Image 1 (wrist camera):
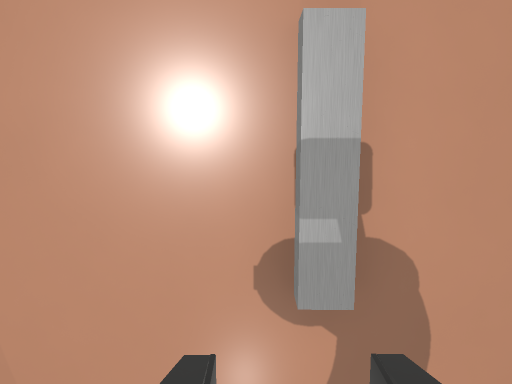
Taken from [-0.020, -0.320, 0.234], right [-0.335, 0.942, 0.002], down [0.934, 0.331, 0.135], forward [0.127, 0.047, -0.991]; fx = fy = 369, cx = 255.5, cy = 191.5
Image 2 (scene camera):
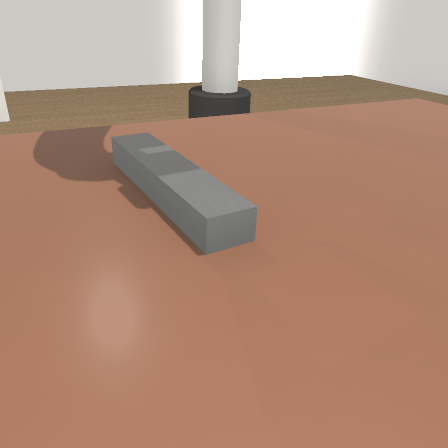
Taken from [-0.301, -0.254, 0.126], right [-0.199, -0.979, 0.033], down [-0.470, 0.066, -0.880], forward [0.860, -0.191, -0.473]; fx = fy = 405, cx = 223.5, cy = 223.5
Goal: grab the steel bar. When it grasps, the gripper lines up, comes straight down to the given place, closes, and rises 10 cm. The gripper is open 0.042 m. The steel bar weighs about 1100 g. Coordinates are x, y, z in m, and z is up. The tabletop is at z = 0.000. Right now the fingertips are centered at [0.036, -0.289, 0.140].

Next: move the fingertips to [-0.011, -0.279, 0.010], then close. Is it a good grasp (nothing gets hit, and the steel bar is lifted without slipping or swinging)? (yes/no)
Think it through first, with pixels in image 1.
Open fingertips: [278, 178] and [347, 178]
Their height above the table: 0.010 m
Way in: a finger hits the steel bar at [354, 170].
Answer: no

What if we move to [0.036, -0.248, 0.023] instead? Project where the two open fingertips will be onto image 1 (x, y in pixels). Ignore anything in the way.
[302, 272] and [373, 272]

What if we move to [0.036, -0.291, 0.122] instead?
[215, 338] and [346, 337]
